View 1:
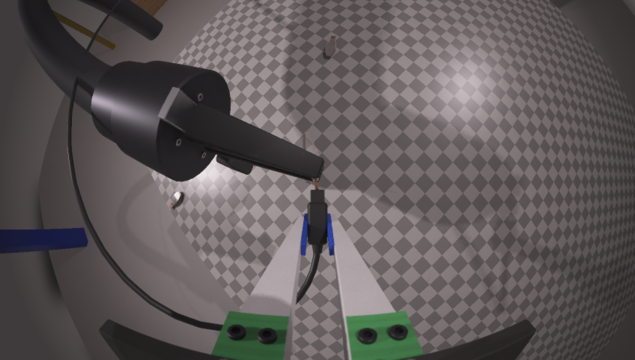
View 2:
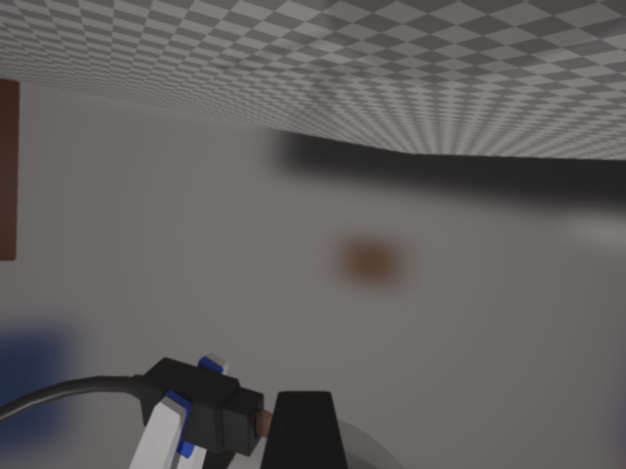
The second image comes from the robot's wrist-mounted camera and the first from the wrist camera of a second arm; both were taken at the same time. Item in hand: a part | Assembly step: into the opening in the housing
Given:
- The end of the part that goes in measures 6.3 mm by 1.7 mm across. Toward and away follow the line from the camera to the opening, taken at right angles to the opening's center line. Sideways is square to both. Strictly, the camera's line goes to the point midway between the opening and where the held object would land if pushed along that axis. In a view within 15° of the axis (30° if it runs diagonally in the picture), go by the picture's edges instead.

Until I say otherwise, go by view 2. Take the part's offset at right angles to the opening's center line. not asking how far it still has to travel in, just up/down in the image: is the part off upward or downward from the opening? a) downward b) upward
b

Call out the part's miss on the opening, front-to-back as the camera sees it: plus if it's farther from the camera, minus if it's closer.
-1 mm

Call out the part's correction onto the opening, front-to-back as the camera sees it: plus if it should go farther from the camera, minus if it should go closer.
+1 mm

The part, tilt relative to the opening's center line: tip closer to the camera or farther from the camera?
farther

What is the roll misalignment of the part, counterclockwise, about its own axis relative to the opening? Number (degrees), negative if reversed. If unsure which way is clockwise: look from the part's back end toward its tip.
-5

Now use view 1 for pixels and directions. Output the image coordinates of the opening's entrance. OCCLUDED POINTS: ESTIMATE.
[317, 190]

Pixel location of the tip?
[317, 190]

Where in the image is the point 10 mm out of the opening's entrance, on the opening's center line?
[317, 173]

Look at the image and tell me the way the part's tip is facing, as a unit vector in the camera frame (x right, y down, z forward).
[0.17, 0.98, -0.14]

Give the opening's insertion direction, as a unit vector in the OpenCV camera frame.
[0.00, 0.99, -0.10]

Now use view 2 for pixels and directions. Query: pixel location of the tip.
[258, 420]

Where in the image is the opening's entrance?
[257, 425]

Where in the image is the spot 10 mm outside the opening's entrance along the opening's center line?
[297, 438]

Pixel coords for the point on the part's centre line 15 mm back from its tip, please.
[314, 448]

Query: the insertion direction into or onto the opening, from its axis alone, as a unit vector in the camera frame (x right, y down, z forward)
[-0.94, -0.16, 0.31]

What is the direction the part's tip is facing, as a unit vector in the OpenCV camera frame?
[-0.87, -0.17, 0.47]

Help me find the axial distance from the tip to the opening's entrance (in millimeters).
0

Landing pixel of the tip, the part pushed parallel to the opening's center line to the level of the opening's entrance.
[256, 420]

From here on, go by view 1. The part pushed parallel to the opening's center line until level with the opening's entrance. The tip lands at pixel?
[317, 190]
